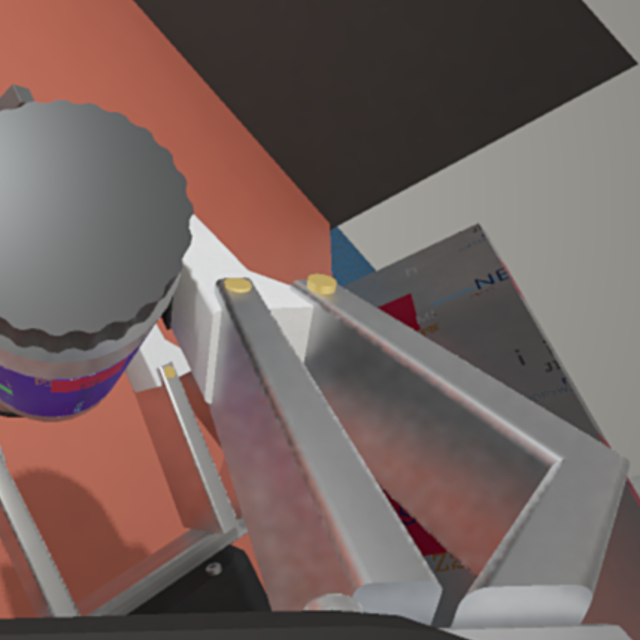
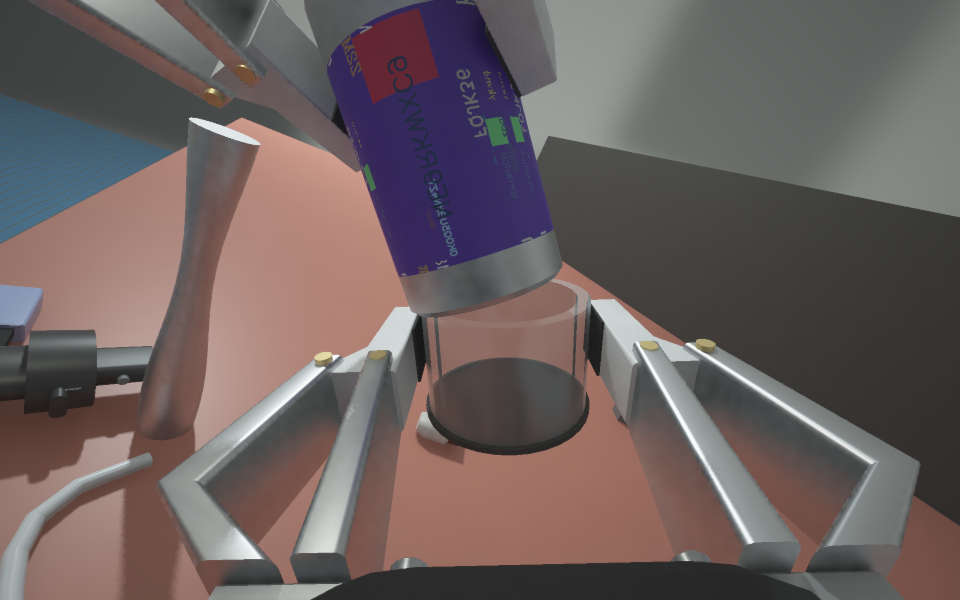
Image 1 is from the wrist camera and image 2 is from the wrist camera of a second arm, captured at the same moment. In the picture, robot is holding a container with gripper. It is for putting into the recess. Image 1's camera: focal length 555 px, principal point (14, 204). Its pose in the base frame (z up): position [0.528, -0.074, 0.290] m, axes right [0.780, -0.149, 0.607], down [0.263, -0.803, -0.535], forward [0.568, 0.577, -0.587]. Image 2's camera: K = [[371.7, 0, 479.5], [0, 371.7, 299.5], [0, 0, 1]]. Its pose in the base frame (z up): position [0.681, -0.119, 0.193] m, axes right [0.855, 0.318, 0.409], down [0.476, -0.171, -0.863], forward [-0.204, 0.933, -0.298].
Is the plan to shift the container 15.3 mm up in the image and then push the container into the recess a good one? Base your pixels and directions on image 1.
Not yet. Tilt the container's back end 15.5° right, pivoting on its leading end. Then make that move, and slide it straight in.
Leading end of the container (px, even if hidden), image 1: (48, 343)
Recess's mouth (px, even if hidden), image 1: (41, 307)
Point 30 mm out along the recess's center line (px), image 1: (67, 277)
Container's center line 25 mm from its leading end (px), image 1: (50, 323)
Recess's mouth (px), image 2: (504, 295)
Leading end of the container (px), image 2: (487, 290)
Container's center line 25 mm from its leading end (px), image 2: (464, 215)
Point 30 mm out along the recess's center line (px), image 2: (502, 212)
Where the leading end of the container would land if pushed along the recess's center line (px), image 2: (487, 309)
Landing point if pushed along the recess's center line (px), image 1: (43, 348)
